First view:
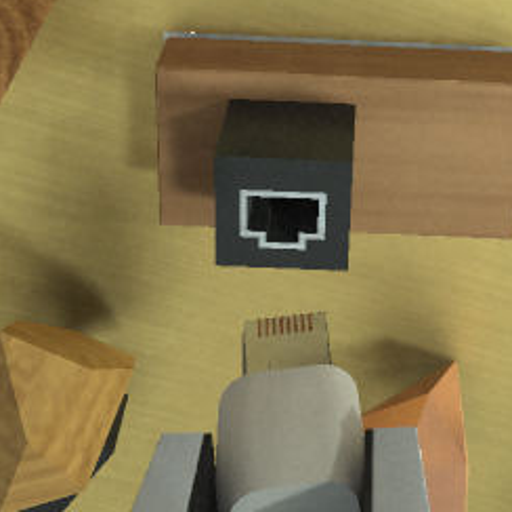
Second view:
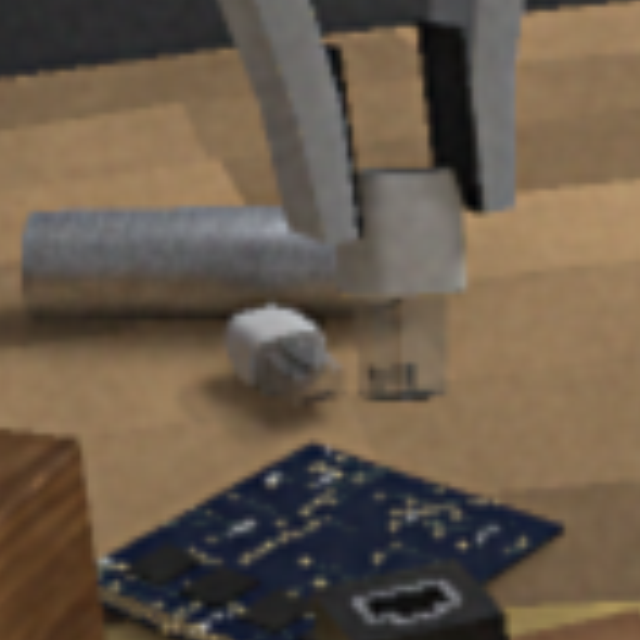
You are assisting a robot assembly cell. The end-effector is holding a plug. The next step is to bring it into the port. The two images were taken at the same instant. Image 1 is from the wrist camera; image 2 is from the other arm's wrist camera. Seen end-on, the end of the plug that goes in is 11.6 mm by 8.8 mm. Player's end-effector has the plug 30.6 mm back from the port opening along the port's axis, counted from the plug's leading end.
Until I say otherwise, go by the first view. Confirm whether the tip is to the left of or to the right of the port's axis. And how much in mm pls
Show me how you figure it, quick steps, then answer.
Tip at (286, 335), port at (282, 214)
Gap along the axis ≈ 30.6 mm
Pushed straight in, it lands at (302, 198)
Its miss has a component of 17.5 px right
Scale that way ≈ 5.86 px/mm
Offset = 17.5 / 5.86 = 3.0 mm
So: Right, 3.0 mm
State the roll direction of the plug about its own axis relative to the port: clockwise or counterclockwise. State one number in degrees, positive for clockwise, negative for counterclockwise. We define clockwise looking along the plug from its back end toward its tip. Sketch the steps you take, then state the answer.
Across its tip, its midline runs from (244, 340) to (326, 330)
Matched to the port, that would run from (244, 337) to (326, 333)
So it's rolled about 5° counterclockwise
So: -5
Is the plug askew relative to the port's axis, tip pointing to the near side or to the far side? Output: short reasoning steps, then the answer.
Tip at (286, 335)
20 mm back along its center line: (290, 442)
If it were straight, that would be at (271, 459)
The difference has a component of 17.1 px to the near side
At about 6.09 px/mm, that's 17.1 / 6.09 = 2.8 mm
Its back end leans asin(2.8 / 20) = 8° that way, so its tip points to the far side
So: Far side
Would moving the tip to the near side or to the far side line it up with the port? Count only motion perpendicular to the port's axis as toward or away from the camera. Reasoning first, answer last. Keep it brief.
The first view: tip at (286, 335), port at (282, 214)
The second view: tip at (402, 395), port at (406, 601)
Let g be the gap along the axis, d the offset away from the first view's camera, and s the offset to the right in the first view
s ≈ 3.0 mm
In the first view it looks 16.0 mm out along the axis: 0.62 g + 0.78 d - 0.01 s = 16.0
In the second view it looks 29.7 mm out along the axis: 0.91 g - 0.4 d + 0.08 s = 29.7
Solving: g = 30.7 mm, d = -3.8 mm
So: Far side
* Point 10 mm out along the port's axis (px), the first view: (276, 254)
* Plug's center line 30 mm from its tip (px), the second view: (399, 189)
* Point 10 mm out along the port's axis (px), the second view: (400, 539)
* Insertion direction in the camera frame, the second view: [0.10, 0.94, 0.32]
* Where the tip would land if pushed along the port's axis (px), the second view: (420, 588)
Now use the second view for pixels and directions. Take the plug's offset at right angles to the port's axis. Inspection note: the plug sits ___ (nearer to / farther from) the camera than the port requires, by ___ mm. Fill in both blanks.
Farther from, 4.3 mm
